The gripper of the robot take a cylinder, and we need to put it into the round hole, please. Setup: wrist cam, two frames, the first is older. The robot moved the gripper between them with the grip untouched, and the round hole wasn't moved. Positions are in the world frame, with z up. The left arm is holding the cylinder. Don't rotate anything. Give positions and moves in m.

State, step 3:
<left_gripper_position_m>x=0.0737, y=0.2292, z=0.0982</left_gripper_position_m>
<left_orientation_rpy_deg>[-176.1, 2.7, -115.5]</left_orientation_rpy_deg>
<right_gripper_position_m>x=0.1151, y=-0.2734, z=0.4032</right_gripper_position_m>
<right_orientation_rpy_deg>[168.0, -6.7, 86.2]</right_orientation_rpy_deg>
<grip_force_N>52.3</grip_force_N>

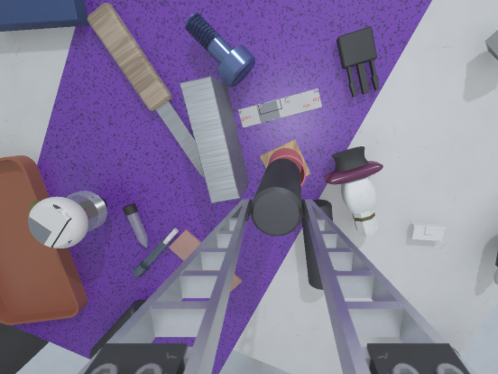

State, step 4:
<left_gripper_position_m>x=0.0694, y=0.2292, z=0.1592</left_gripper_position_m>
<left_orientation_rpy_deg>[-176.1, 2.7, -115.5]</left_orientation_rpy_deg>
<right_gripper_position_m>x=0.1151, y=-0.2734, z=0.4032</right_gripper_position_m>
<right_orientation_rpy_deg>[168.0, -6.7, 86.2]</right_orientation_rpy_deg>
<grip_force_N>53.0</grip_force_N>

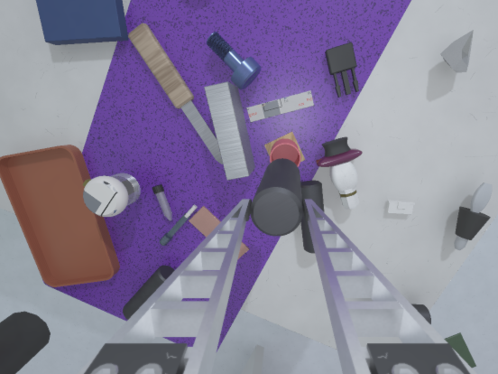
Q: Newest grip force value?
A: 53.0 N
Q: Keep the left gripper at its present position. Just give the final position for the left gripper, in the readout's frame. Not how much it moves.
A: x=0.0694, y=0.2292, z=0.1592
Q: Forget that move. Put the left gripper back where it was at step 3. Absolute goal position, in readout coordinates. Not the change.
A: x=0.0737, y=0.2292, z=0.0982
